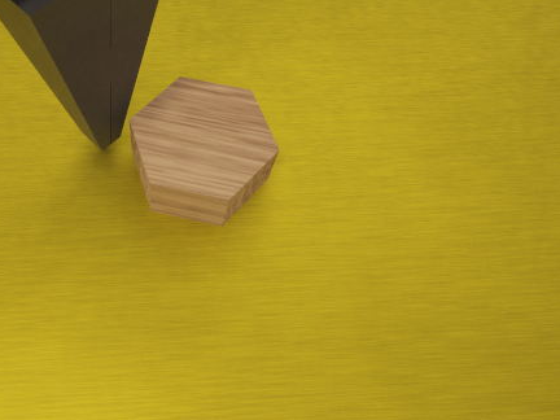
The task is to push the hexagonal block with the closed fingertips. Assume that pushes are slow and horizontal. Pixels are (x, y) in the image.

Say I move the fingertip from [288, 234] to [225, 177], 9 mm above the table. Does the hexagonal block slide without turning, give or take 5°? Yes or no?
Yes
